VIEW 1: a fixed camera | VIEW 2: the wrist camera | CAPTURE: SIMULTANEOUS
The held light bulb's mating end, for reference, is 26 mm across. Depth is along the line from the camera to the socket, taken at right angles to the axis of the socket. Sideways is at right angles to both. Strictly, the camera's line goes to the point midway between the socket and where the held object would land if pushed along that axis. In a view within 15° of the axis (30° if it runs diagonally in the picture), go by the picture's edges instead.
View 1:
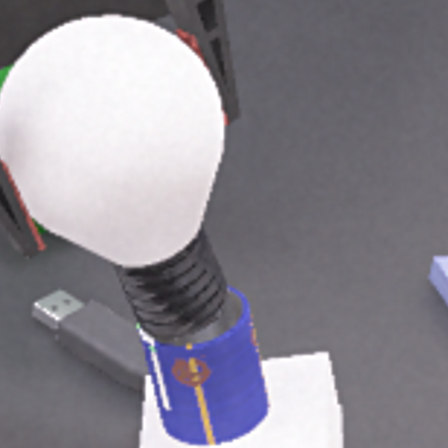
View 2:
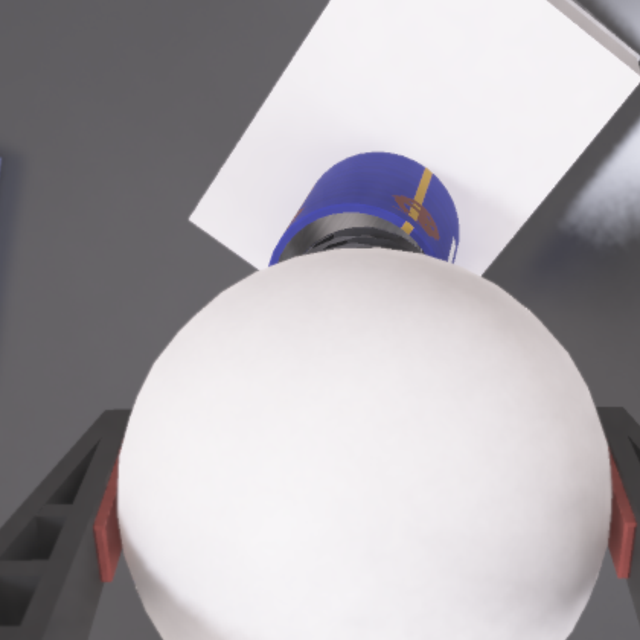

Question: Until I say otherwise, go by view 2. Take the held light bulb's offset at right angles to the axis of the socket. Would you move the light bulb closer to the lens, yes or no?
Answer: No

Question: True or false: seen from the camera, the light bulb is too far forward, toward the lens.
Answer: True

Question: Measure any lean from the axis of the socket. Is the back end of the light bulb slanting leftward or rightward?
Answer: It slants rightward.

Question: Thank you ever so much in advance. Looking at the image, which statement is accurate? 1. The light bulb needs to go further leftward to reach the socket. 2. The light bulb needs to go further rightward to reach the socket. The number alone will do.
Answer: 1
